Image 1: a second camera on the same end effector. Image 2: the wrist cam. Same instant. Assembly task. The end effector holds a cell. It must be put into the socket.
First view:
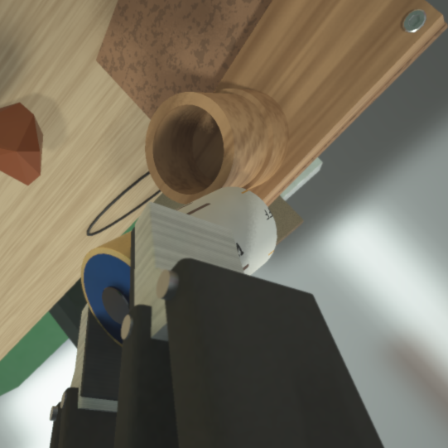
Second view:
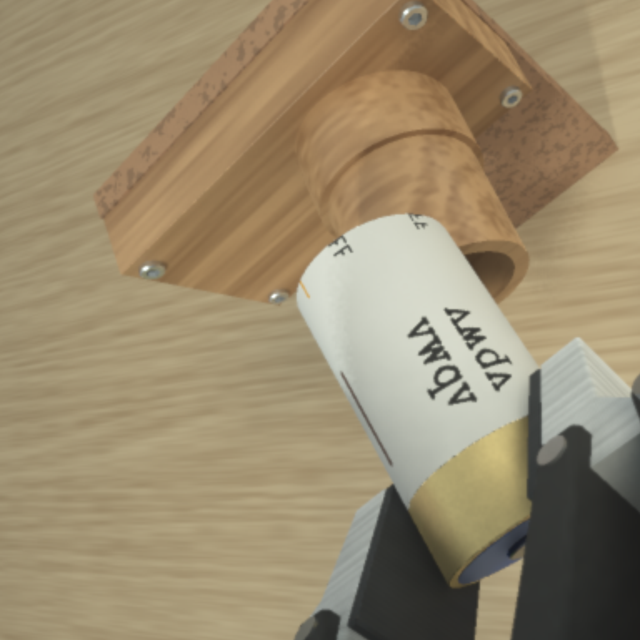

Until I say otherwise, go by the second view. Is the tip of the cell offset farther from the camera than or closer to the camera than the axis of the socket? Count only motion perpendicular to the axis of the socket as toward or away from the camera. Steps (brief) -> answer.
The second view: tip at (376, 273), socket at (454, 292)
The first view: tip at (235, 230), socket at (185, 151)
Let g be the gap along the axis, d the offset away from the second view's camera, and s the offset to the right in the second view
s ≈ -13.9 mm
In the second view it looks -10.1 mm out along the axis: 0.9 g + 0.43 d + 0.02 s = -10.1
In the first view it looks 30.4 mm across the axis (down is positive): -0.97 d + 0.23 s = 30.4
Solving: g = 5.6 mm, d = -34.6 mm
Final answer: closer
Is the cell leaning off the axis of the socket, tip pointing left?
yes
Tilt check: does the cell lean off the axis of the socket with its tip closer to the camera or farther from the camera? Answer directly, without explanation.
farther
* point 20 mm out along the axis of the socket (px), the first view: (155, 156)
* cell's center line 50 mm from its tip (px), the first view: (146, 287)
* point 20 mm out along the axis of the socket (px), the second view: (487, 359)
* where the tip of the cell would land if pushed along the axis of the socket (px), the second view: (365, 250)
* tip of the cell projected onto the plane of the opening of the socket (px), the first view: (242, 226)
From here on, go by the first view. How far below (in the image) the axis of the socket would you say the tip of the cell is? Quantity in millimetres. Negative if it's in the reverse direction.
34.2
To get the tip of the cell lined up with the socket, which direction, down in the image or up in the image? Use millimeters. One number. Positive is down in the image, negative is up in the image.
-34.2
